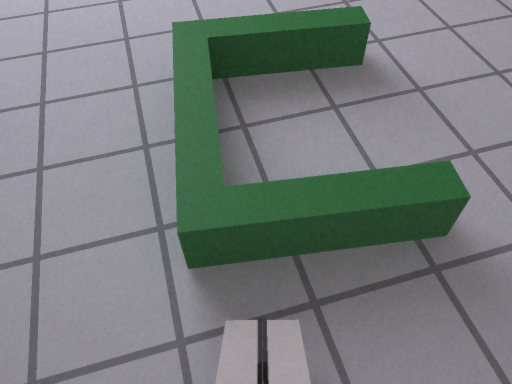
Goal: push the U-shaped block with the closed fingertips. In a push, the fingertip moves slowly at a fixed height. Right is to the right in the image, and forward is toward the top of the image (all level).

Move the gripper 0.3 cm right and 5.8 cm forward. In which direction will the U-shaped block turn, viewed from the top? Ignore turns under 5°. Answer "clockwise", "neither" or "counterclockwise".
neither

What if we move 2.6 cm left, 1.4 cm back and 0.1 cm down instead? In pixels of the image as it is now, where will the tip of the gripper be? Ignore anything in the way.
[186, 376]

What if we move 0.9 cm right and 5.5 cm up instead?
[298, 255]

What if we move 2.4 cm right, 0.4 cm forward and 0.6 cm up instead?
[332, 316]

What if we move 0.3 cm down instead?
[262, 336]
